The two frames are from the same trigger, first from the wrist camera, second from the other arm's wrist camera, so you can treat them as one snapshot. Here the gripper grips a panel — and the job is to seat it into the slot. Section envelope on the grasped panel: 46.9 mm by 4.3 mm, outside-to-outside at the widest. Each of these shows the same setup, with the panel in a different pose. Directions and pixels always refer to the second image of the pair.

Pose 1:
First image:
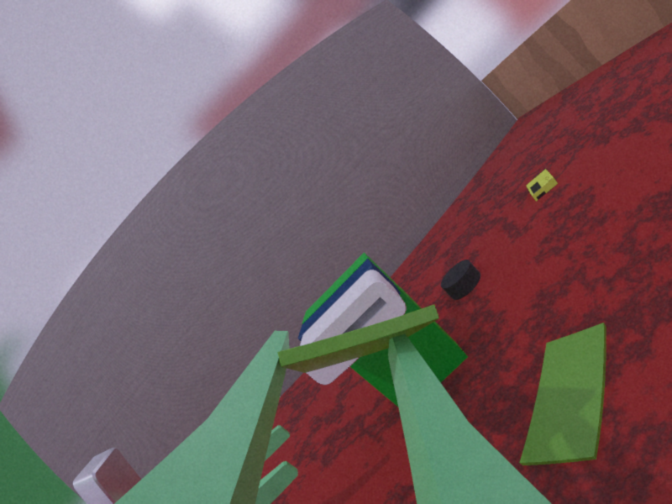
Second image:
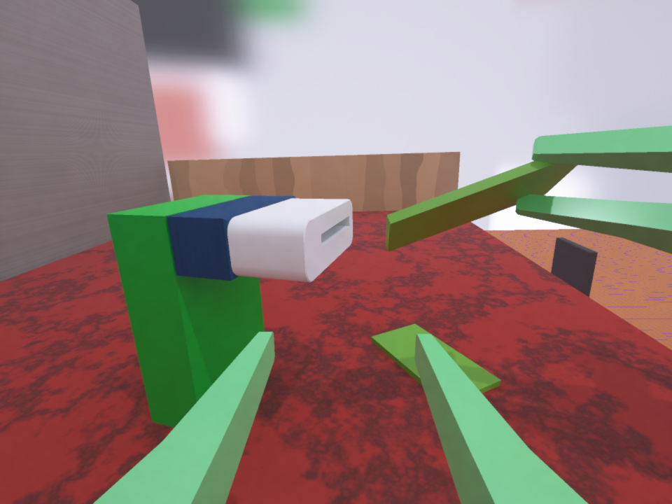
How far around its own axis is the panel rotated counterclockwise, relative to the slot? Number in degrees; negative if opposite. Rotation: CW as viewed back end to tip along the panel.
-29.6
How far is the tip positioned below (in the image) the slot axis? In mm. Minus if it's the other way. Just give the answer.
2
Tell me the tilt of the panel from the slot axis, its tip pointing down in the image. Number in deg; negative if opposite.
22.7
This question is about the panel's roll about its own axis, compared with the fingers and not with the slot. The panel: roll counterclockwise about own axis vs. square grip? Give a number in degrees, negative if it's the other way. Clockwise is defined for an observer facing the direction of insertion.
17.4
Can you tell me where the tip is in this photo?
[387, 235]
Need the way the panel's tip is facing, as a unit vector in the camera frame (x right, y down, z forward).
[-0.94, 0.34, 0.03]

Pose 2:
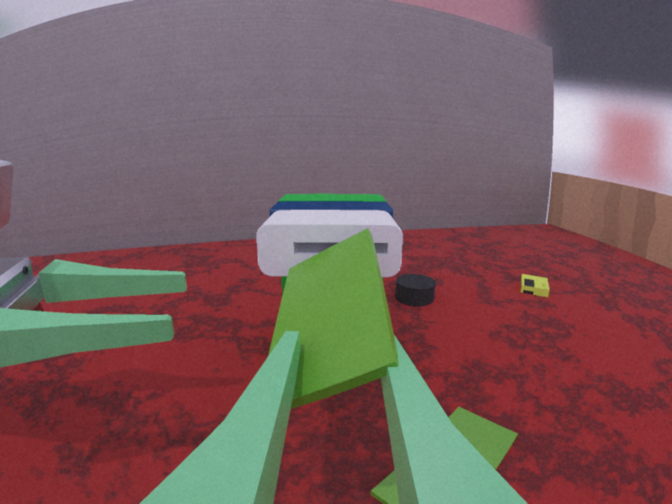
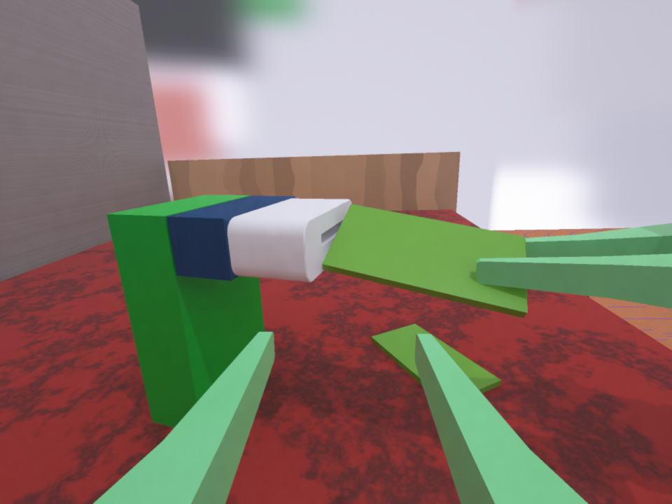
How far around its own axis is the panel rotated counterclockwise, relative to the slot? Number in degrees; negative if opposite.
29.8
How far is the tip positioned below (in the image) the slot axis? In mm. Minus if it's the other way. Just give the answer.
3
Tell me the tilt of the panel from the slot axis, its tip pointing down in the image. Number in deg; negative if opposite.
-9.0
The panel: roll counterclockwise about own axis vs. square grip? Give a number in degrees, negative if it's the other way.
29.7
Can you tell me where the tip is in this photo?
[337, 234]
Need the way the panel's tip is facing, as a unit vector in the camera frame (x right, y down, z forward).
[-0.94, -0.21, 0.25]

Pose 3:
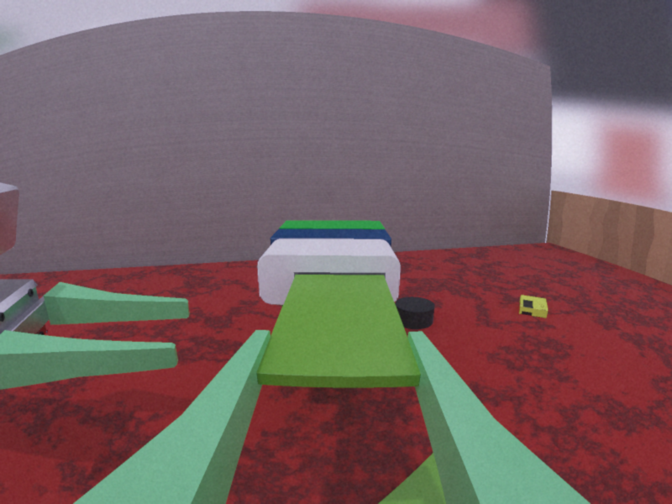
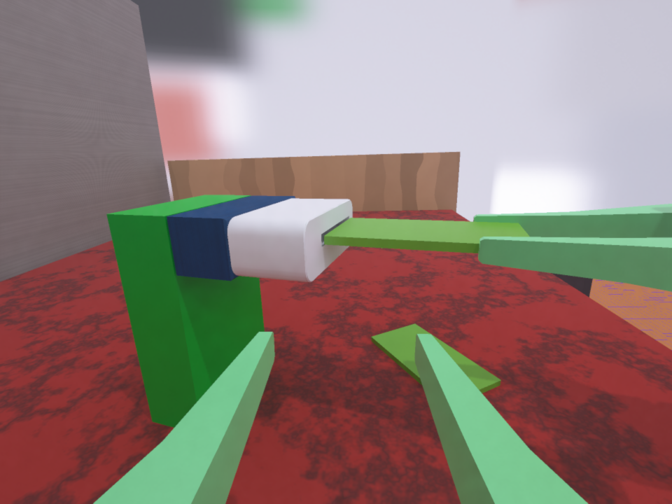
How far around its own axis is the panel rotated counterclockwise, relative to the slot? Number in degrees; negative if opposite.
0.0
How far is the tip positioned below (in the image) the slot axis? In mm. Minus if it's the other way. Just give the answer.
0
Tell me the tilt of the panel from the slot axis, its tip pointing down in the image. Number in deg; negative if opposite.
0.0
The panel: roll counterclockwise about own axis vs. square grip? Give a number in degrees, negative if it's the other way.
0.0
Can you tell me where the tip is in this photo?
[338, 229]
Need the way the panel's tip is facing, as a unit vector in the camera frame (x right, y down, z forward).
[-0.95, -0.06, 0.31]

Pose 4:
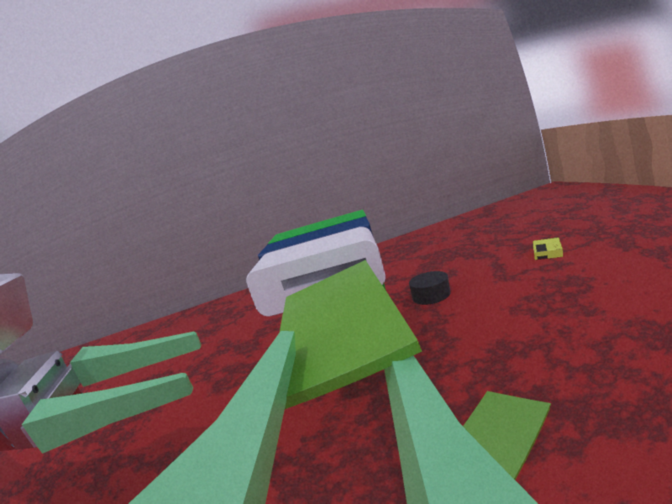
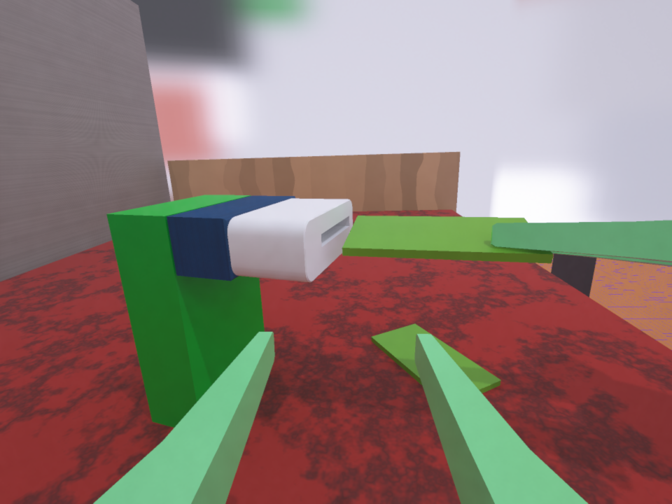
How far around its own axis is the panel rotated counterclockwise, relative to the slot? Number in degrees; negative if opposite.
8.6
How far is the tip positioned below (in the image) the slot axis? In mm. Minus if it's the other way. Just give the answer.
2
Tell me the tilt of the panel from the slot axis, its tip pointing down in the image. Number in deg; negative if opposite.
1.3
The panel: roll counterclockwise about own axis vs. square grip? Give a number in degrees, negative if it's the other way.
25.1
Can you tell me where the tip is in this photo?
[350, 233]
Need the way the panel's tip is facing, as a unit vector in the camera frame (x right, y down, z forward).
[-0.97, -0.03, 0.22]
